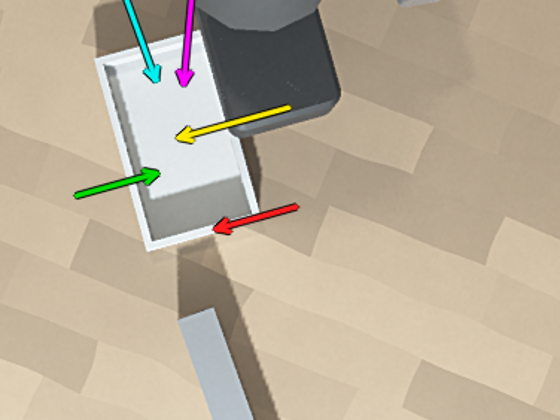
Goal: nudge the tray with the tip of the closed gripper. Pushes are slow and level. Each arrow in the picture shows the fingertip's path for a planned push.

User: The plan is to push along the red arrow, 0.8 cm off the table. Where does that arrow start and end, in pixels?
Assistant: From [296, 206] to [216, 228]

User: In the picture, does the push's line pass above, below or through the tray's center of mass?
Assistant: Below it

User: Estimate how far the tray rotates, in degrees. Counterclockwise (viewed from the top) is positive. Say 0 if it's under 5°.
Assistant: -19
